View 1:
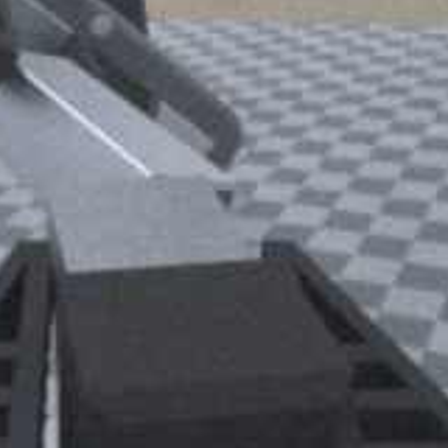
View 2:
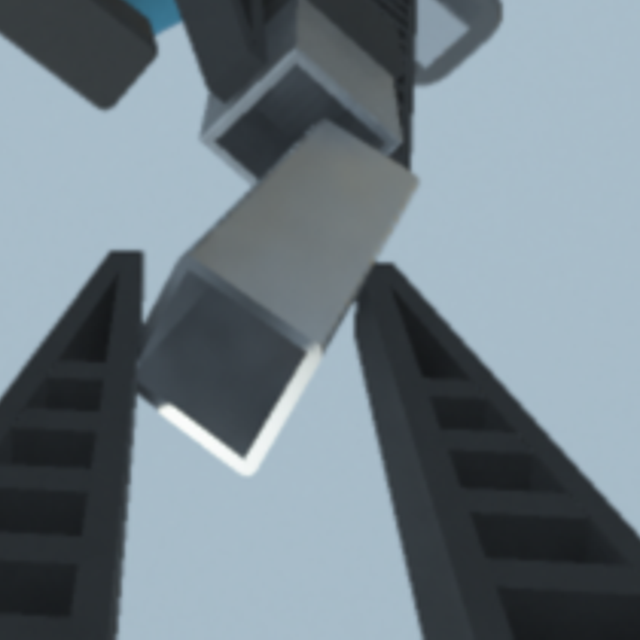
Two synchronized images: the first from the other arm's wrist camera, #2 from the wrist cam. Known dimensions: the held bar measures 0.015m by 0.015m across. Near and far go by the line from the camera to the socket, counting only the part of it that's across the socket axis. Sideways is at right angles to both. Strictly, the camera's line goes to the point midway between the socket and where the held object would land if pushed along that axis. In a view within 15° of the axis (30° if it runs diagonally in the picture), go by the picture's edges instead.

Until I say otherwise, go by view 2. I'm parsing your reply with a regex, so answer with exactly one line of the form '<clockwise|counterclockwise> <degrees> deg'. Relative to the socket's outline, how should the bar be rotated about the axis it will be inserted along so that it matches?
clockwise 17 deg

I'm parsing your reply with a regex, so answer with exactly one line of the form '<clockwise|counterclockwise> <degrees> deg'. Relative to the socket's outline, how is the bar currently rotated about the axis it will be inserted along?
counterclockwise 17 deg

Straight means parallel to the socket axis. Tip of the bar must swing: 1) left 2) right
1

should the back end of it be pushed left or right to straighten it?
right

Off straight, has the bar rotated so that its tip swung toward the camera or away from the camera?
Away from the camera

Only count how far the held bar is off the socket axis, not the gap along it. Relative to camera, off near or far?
Far

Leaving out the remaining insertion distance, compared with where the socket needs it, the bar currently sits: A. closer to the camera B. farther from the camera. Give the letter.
B

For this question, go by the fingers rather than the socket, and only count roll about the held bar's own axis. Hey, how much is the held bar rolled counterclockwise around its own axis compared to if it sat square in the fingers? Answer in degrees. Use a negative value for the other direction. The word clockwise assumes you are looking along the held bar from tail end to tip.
-25
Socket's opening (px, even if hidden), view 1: x=125, y=252
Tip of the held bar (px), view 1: x=180, y=234
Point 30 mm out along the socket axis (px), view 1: x=87, y=152
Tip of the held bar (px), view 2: x=344, y=194
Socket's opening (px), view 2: x=298, y=142
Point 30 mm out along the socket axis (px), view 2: x=295, y=272
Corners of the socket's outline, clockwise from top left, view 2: x=213, y=141, x=296, y=62, x=386, y=143, x=301, y=218
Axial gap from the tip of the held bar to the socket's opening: 4.3 mm
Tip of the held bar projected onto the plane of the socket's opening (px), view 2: x=344, y=178
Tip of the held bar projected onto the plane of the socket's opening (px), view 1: x=188, y=251
